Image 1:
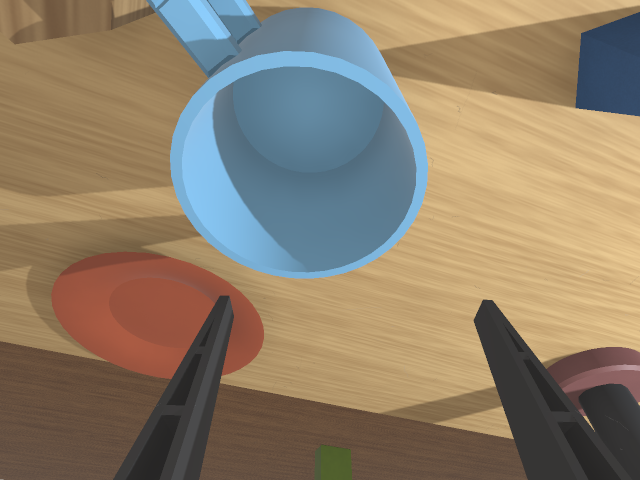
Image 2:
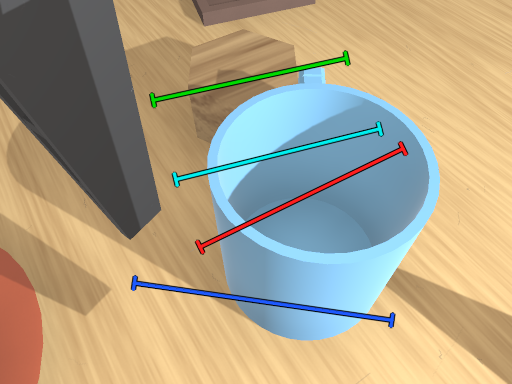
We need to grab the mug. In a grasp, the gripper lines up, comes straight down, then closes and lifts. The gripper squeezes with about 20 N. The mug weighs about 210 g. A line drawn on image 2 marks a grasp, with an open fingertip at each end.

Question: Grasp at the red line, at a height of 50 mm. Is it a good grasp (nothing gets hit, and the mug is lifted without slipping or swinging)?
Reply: Yes
